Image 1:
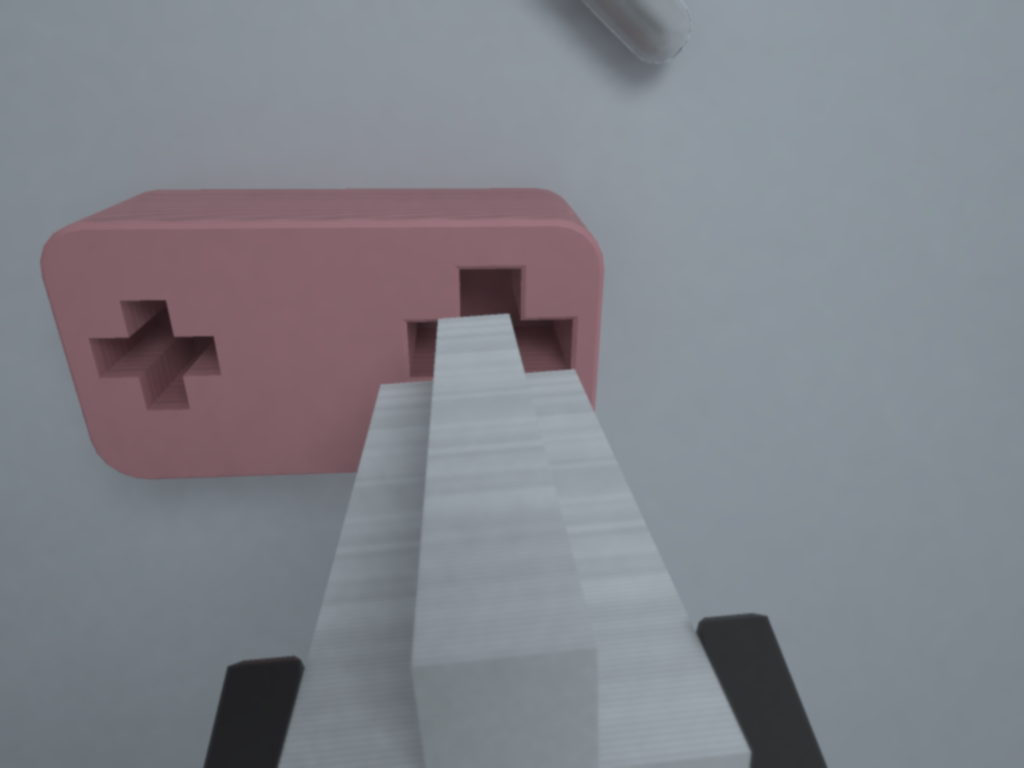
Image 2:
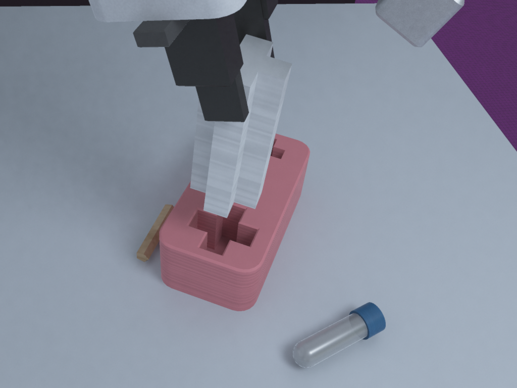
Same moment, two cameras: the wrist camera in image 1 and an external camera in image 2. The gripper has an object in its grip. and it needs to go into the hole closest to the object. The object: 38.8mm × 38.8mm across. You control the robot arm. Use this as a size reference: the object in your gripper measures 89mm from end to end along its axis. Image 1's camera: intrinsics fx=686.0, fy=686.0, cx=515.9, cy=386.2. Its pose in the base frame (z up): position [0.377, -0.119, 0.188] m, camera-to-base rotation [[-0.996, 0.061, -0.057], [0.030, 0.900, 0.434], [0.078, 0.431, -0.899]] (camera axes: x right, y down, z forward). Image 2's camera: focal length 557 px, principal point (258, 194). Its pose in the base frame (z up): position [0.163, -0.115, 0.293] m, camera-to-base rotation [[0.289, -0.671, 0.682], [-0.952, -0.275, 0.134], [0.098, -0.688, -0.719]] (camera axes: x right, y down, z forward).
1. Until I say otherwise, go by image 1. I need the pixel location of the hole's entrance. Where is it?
(491, 350)
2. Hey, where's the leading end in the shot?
(480, 408)
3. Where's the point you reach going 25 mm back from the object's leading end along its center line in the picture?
(486, 467)
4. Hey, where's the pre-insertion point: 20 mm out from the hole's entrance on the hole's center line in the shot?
(495, 385)
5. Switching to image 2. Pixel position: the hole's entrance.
(223, 226)
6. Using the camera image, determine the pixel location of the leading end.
(226, 190)
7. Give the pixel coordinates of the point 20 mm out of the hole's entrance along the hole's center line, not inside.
(225, 204)
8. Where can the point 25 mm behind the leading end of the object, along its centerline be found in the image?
(231, 159)
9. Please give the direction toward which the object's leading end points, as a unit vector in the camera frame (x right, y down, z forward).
[-0.15, 0.67, 0.73]
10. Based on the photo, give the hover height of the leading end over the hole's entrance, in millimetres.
28.1
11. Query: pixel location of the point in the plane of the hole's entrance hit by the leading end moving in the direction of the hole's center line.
(223, 222)
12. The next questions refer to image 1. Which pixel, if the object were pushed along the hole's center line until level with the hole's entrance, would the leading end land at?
(477, 354)
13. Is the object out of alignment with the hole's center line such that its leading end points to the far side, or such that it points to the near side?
far side
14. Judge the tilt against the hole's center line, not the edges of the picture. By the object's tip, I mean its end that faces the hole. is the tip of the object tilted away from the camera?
yes
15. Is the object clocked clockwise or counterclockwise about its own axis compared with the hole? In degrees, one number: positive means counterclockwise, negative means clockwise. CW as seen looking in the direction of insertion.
3.3
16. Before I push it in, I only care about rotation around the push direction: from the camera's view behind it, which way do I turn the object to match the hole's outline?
Clockwise
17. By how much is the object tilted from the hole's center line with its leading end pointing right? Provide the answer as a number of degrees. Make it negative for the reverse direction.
-0.5
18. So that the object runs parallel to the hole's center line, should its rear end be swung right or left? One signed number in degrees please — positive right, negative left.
-0.5
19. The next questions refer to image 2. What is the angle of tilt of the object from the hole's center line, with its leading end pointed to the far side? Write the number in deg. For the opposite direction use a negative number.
1.4
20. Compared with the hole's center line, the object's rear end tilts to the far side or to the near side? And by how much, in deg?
1.4° to the near side
